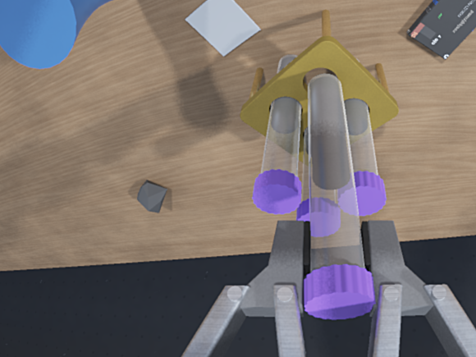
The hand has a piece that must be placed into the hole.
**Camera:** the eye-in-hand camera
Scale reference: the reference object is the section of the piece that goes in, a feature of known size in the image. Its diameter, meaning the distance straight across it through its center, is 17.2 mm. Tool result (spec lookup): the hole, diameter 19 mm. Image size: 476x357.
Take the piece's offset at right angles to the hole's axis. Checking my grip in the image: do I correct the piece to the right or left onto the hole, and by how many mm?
Left, 2.1 mm
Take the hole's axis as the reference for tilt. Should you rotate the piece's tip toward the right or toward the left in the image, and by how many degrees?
Toward the right, 1.8°
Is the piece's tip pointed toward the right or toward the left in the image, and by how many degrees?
Toward the left, 1.8°
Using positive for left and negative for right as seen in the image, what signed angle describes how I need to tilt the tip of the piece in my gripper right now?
-1.8°
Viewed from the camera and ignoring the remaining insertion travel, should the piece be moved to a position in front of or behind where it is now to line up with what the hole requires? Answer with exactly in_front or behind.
behind
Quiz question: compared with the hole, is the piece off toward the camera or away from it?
Toward it
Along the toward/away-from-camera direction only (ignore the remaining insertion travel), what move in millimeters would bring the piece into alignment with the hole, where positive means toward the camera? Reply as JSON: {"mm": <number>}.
{"mm": -1.4}
